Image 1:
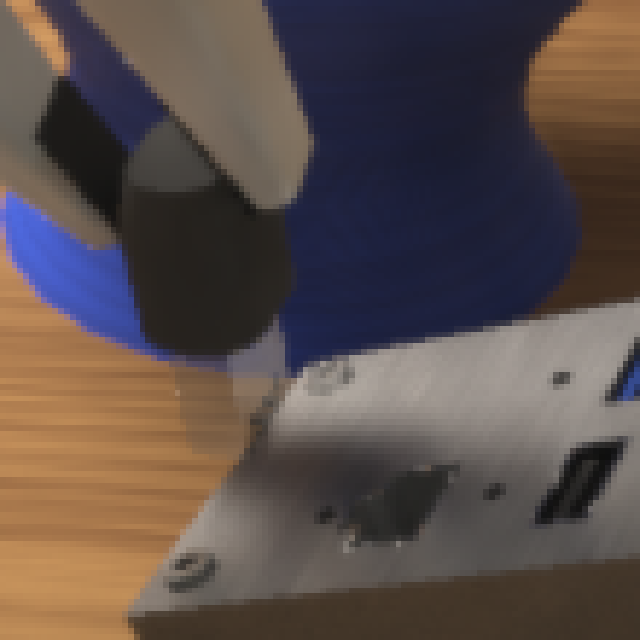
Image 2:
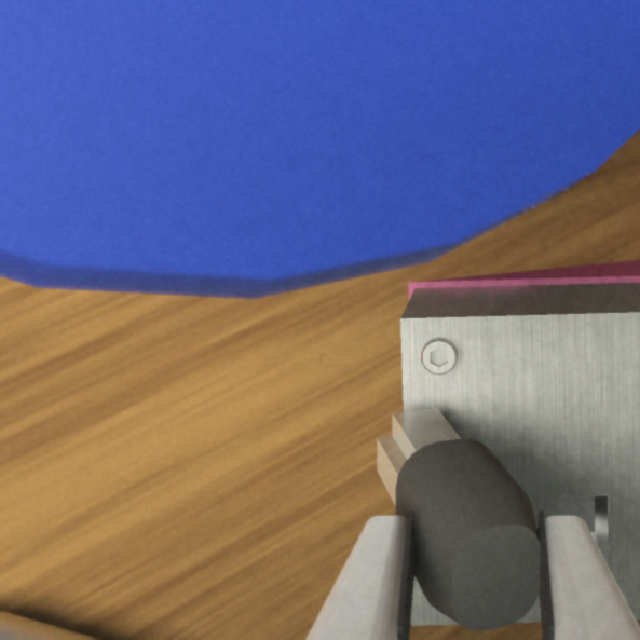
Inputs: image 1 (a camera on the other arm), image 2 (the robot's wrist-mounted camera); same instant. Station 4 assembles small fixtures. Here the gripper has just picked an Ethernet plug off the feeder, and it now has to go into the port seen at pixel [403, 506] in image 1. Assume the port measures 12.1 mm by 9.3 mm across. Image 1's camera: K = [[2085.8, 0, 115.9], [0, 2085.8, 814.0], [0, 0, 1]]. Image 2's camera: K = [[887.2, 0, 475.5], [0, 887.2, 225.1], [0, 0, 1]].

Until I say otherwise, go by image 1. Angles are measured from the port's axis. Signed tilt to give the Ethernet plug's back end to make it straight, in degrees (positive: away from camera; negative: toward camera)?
+18°
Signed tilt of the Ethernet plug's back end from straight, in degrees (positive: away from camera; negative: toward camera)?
-18°
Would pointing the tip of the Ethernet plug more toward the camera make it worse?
No
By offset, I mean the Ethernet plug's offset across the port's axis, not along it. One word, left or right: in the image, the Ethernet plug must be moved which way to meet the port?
right
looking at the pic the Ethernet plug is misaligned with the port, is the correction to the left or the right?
to the right
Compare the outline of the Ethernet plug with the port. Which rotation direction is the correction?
Counterclockwise
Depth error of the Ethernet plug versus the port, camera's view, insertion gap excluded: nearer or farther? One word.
farther
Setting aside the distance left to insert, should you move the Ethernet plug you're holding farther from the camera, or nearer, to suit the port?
Nearer
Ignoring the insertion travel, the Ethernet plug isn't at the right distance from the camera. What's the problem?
It's too far from the camera.
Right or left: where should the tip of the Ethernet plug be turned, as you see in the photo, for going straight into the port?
right
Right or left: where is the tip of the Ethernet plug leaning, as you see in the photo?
left
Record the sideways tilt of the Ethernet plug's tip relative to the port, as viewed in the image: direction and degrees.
Left, 11°
